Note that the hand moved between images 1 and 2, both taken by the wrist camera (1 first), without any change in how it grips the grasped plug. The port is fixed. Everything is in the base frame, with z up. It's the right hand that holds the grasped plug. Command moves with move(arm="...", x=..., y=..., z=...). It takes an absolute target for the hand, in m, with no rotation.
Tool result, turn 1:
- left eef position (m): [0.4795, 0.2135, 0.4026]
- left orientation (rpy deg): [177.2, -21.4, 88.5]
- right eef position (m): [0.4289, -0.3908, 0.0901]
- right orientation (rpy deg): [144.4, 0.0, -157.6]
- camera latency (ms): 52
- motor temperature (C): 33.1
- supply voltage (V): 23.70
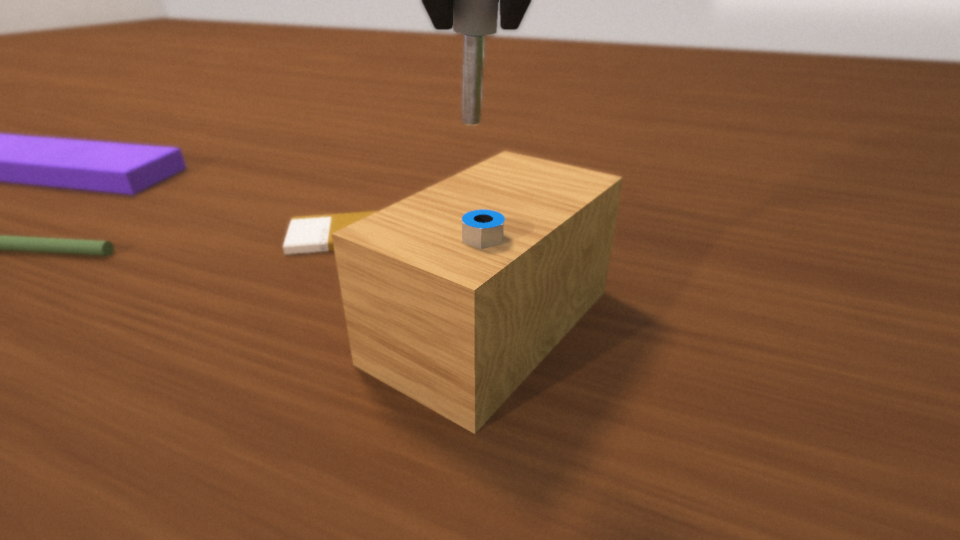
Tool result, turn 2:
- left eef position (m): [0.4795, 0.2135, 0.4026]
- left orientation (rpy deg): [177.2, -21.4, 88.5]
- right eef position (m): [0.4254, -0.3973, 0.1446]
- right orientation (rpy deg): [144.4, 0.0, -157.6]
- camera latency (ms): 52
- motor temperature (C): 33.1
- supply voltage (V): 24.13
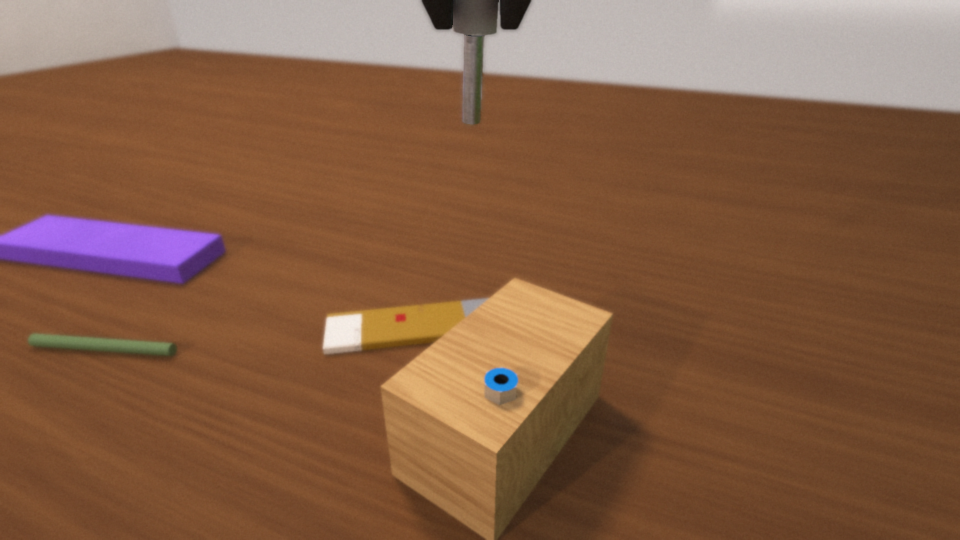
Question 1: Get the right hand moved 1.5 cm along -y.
move(arm="right", x=0.4254, y=-0.4123, z=0.1446)
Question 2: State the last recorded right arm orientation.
[144.4, 0.0, -157.6]
